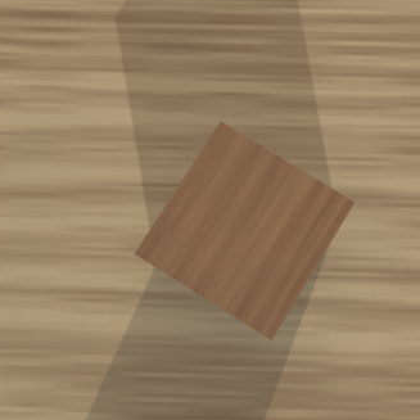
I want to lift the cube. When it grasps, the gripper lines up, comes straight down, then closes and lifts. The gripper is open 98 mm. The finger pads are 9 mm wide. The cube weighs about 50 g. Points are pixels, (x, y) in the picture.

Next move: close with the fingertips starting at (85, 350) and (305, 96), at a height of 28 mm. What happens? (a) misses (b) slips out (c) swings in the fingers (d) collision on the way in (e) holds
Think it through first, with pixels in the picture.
Way in: clear.
The fingers overlap it by 15 mm from their tips.
Width at the pads: 45 mm
Once gripped, the pads press on it about 5° from head-on.
Weight: about 50 g
Center of mass: (246, 236), 13 mm horizontally from the middle of where it's gripped
The pads can hold that.
Answer: e
